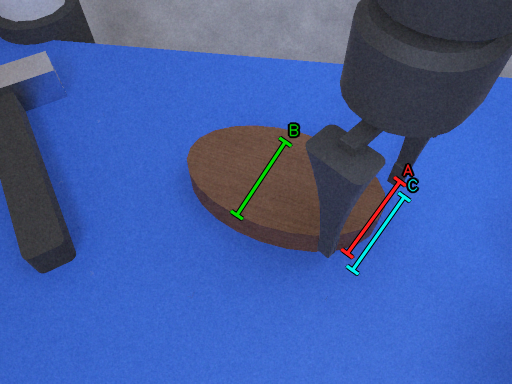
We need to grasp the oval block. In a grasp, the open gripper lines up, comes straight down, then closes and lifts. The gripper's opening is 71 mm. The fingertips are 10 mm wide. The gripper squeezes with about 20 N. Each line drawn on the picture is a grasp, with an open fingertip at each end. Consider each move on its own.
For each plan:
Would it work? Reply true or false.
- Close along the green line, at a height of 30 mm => false
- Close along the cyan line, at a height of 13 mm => false
